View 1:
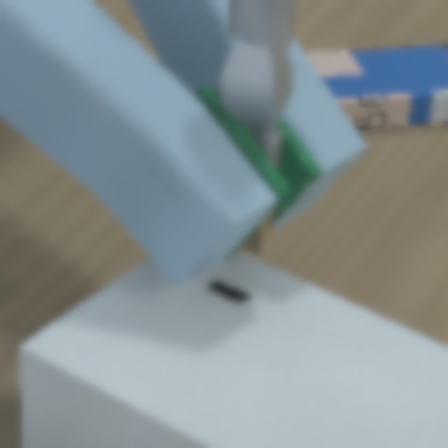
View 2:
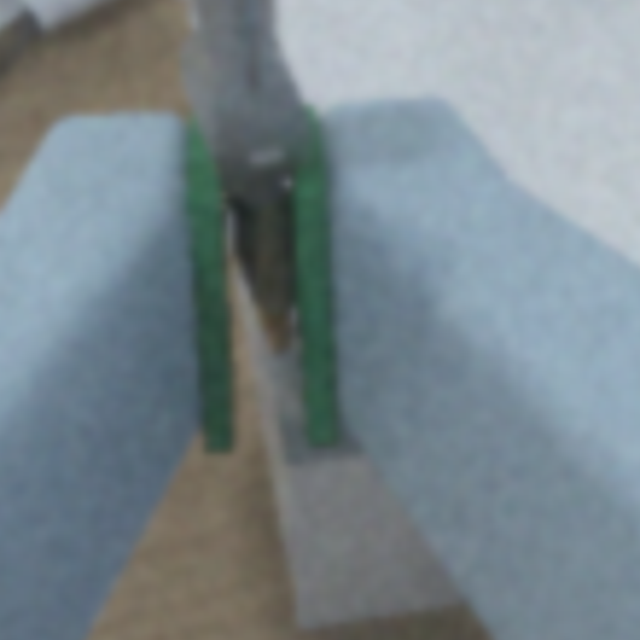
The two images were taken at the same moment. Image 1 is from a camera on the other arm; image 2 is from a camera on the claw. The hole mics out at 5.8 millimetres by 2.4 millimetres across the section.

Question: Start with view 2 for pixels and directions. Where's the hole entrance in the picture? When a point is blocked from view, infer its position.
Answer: [377, 297]

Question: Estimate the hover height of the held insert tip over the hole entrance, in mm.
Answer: 2

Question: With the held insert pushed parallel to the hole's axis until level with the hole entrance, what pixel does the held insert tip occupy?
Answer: [275, 341]

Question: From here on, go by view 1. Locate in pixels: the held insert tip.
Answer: [248, 247]

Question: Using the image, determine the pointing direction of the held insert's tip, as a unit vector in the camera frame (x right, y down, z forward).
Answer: [-0.03, 0.87, 0.49]

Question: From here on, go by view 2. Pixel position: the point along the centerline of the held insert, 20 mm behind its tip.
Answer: [250, 138]

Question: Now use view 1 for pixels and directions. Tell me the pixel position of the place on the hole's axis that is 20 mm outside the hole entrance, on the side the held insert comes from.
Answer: [237, 155]

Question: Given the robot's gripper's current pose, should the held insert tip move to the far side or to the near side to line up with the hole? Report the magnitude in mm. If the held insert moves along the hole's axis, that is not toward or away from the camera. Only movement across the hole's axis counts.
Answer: 7 mm to the near side

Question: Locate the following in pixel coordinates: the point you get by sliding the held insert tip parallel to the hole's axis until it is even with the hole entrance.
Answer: [247, 259]

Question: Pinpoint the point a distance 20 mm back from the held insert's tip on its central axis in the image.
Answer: [256, 108]

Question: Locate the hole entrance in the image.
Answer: [228, 291]

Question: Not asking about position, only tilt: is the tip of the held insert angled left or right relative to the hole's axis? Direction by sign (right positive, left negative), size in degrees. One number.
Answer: 1

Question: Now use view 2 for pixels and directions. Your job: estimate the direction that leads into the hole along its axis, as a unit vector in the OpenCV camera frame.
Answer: [0.05, 0.65, 0.76]

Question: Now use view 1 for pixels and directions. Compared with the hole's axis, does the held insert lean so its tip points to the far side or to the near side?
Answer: near side

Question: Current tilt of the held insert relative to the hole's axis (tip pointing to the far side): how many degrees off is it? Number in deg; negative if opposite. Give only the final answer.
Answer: -2

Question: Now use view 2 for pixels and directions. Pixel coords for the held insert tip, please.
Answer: [273, 325]

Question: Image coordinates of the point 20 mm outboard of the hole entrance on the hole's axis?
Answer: [372, 102]

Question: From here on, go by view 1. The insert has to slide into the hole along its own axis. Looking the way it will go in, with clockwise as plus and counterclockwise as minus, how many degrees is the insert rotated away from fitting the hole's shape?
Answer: -9°
